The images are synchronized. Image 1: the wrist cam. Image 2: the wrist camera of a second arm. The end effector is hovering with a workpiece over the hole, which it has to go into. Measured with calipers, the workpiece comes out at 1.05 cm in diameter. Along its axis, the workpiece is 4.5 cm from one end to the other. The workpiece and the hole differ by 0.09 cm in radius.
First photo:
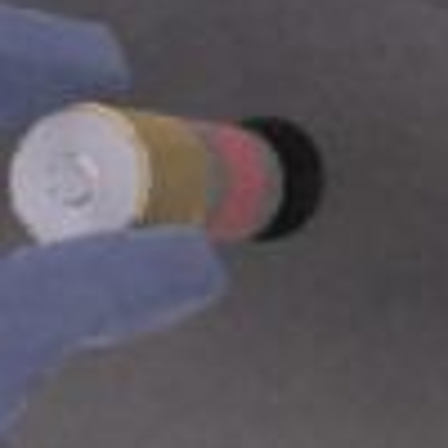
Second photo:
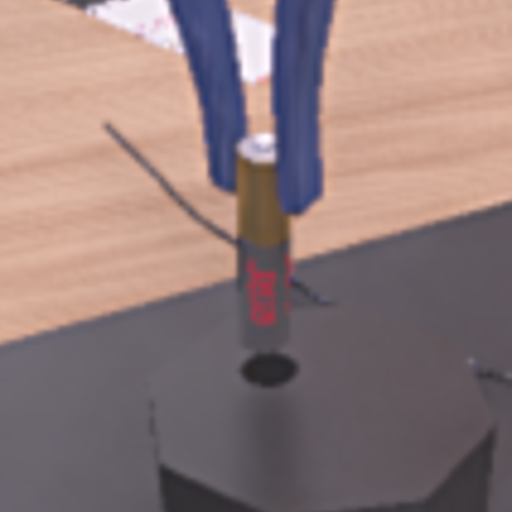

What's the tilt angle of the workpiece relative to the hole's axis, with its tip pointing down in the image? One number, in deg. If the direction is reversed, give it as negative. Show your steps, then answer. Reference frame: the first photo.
Tip at [229, 183]
30 mm back along its center line: [135, 181]
If it were straight, that would be at [129, 169]
The difference has a component of 12.0 px down in the image
At about 13.22 px/mm, that's 12.0 / 13.22 = 0.9 mm
Its back end leans asin(0.9 / 30) = 2° that way, so its tip points up in the image
Answer: -2

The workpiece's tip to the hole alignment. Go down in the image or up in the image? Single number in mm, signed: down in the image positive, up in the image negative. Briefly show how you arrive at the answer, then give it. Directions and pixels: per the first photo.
Tip at [229, 183], hole at [264, 179]
Gap along the axis ≈ 8.6 mm
Pushed straight in, it lands at [251, 187]
Its miss has a component of 7.8 px down in the image
Scale that way ≈ 10.34 px/mm
Offset = 7.8 / 10.34 = 0.8 mm
Answer: -0.8
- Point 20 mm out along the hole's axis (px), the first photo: [209, 170]
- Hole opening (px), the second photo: [269, 369]
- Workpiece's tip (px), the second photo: [264, 339]
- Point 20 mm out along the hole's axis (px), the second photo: [266, 289]
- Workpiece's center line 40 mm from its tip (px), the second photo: [264, 166]
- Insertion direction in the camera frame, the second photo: [0.01, 0.75, 0.66]
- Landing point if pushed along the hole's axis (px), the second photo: [265, 373]

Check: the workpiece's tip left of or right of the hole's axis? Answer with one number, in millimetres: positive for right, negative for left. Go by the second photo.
-0.8

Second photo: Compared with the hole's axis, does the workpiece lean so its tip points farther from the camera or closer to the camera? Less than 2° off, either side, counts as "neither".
neither
